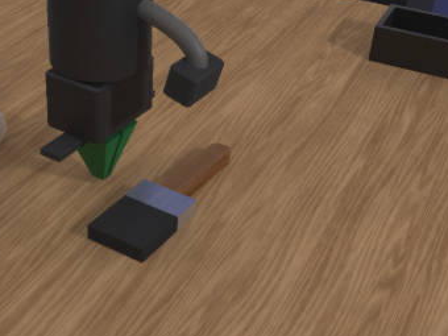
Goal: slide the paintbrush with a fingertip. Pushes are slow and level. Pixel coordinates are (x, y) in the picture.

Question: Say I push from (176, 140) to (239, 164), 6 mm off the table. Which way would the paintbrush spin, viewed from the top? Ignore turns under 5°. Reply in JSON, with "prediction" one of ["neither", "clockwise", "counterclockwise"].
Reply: {"prediction": "clockwise"}
